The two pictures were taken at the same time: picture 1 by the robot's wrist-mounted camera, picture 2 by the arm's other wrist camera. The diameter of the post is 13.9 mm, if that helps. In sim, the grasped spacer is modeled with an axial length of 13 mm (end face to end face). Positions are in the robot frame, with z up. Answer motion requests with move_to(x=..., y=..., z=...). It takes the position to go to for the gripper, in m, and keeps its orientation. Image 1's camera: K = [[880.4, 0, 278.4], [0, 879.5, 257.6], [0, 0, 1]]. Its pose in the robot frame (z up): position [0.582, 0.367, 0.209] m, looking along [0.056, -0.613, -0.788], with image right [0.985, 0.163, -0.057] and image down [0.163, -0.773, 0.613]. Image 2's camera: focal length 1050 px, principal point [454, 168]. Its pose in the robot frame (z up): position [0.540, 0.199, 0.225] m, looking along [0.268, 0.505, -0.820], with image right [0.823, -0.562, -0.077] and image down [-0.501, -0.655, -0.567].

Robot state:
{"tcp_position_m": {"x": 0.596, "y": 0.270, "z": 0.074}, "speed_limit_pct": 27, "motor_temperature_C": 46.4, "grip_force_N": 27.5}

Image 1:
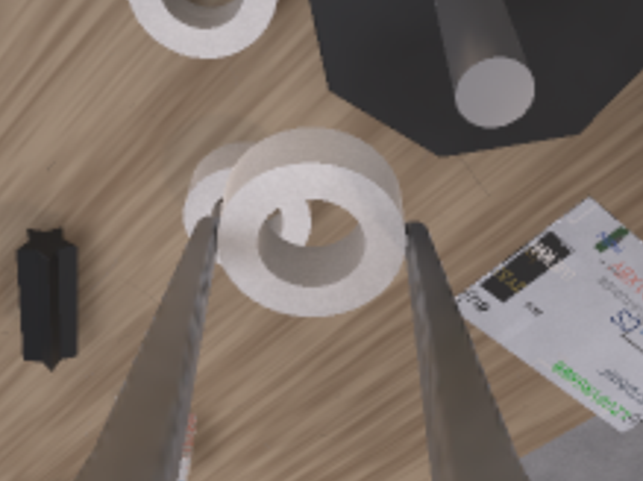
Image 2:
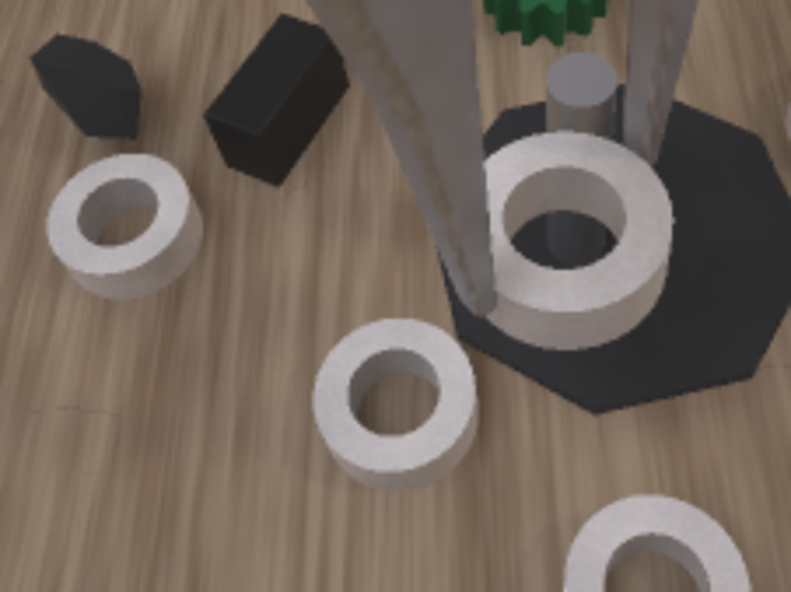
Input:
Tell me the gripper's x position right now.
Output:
0.596
